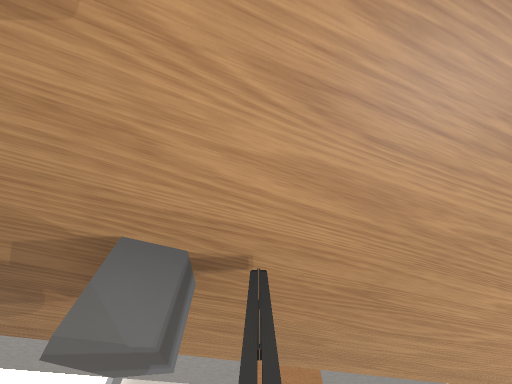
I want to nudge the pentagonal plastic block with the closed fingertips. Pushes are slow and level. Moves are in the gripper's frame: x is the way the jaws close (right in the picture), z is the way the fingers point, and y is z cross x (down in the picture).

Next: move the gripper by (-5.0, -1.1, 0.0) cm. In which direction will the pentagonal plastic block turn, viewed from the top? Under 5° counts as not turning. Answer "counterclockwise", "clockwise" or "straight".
counterclockwise

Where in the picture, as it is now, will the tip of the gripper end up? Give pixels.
(163, 264)

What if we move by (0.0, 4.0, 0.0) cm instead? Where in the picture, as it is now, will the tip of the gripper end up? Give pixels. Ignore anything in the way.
(259, 308)

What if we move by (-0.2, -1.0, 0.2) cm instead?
(255, 260)
